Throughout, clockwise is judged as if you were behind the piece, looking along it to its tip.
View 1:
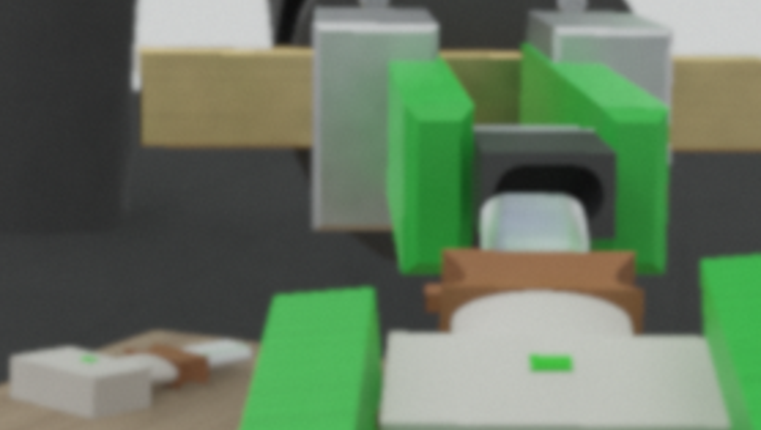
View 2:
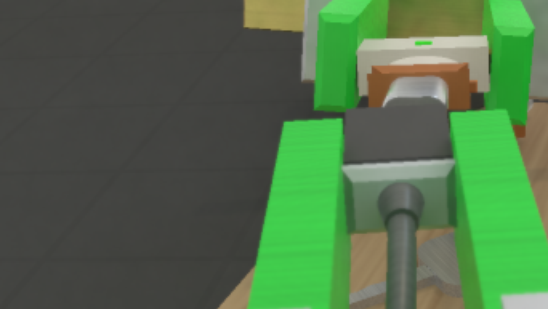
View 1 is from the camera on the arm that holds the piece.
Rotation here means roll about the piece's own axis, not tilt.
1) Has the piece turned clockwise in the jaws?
yes

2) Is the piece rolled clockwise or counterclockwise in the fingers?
clockwise

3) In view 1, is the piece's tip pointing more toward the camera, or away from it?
away
